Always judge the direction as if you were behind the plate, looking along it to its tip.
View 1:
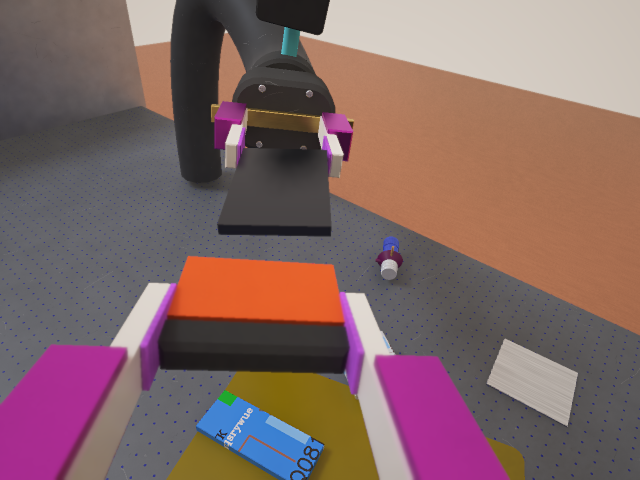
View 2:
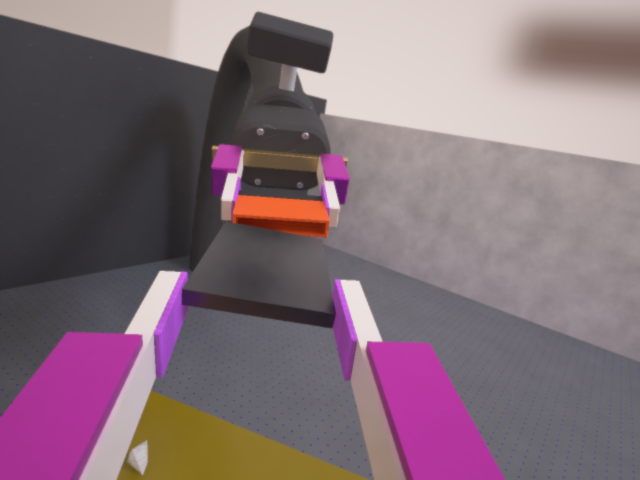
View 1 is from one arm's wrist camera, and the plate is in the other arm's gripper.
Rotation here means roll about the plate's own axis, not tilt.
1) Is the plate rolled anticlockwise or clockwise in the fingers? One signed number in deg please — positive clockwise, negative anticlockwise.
6
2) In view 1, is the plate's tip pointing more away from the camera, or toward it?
toward
